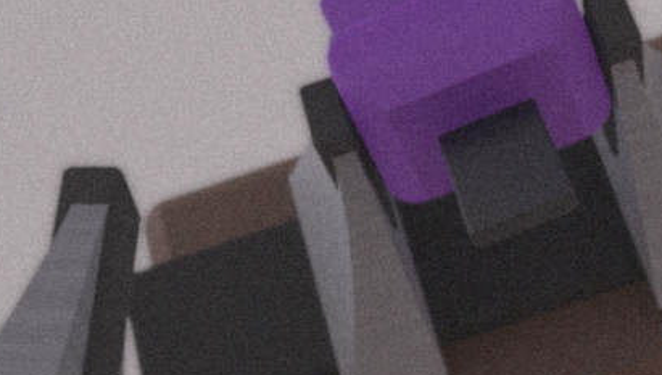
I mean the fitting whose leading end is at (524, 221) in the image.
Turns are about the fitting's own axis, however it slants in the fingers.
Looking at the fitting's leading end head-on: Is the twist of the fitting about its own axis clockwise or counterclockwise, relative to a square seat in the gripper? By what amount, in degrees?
5° counterclockwise

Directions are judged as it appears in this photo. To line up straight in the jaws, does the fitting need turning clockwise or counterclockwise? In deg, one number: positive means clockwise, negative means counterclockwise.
+5

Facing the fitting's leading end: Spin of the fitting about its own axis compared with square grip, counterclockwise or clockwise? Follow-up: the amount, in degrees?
5° counterclockwise

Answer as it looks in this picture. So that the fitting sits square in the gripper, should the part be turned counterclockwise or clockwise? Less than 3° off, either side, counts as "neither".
Clockwise
